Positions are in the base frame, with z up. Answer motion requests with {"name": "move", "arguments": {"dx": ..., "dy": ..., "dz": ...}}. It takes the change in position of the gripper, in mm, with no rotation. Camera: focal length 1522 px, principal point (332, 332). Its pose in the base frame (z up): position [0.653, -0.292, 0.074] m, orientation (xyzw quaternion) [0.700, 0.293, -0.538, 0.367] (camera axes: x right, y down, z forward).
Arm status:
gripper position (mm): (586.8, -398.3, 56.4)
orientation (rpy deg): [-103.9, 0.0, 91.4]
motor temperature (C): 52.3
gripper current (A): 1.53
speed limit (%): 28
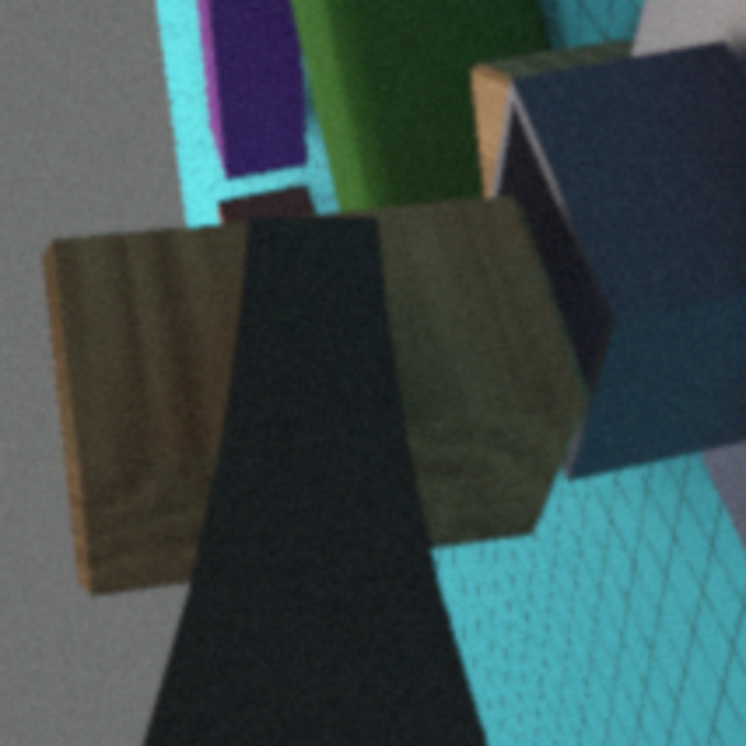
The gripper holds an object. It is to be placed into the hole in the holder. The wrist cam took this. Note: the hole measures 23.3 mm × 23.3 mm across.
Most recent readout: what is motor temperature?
52.3 C

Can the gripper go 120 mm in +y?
{"name": "move", "arguments": {"dx": 0.0, "dy": 120.0, "dz": 0.0}}
